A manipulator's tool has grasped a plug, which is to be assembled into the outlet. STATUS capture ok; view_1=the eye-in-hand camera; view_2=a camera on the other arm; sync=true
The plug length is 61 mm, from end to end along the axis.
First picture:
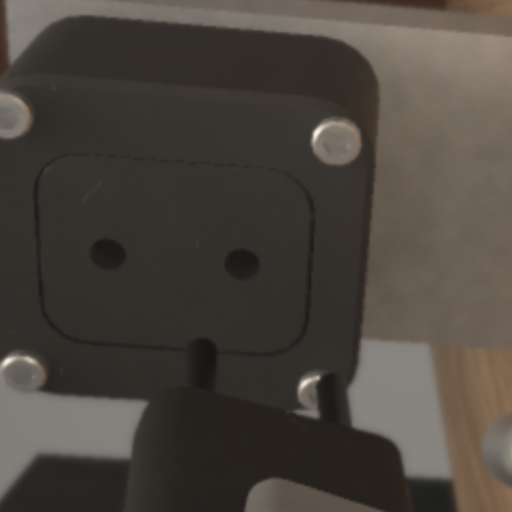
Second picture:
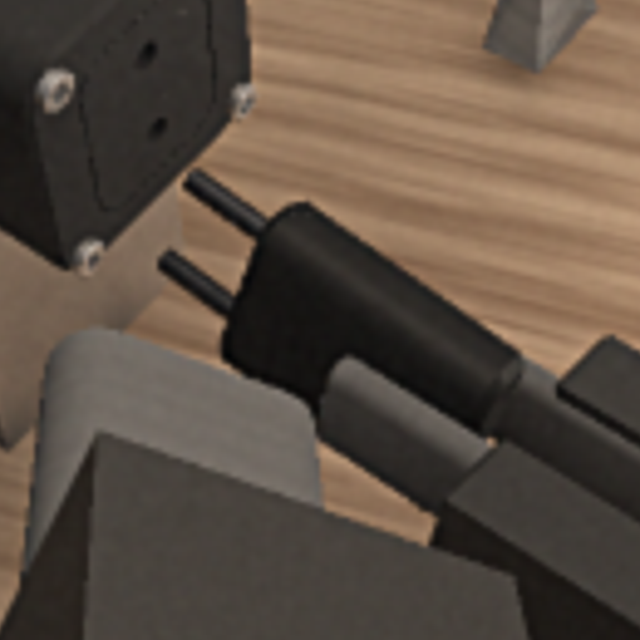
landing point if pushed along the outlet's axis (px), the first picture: (275, 322)
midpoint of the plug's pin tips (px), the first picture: (267, 366)
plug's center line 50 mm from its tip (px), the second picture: (421, 397)
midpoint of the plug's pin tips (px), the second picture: (175, 218)
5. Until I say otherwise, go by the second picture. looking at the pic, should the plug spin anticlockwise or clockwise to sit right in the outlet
anticlockwise
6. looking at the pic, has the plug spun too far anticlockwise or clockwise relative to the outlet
clockwise
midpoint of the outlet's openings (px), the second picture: (151, 94)
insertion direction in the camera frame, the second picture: [-0.79, -0.46, 0.41]
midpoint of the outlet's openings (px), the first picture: (175, 259)
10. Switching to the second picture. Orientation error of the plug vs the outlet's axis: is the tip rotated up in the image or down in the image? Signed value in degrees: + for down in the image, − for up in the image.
-4.2
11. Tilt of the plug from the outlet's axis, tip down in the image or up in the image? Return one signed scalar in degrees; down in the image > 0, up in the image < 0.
-4.2
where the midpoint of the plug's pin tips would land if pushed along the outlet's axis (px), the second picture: (123, 185)
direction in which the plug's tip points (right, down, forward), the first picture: [-0.16, -0.46, 0.87]
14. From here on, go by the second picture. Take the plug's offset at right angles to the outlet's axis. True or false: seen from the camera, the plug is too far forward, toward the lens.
False
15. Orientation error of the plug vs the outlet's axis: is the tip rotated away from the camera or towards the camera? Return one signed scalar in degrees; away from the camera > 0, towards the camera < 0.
-6.4
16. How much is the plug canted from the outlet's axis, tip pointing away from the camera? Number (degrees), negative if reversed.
-6.4
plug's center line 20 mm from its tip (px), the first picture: (271, 461)
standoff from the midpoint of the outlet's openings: 11.3 mm
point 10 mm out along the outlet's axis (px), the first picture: (162, 296)
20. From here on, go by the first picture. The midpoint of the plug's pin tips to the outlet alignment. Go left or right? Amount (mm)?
left, 16.2 mm
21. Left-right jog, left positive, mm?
16.2 mm
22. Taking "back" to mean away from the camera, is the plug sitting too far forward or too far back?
too far back
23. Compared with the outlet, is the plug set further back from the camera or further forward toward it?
Further back
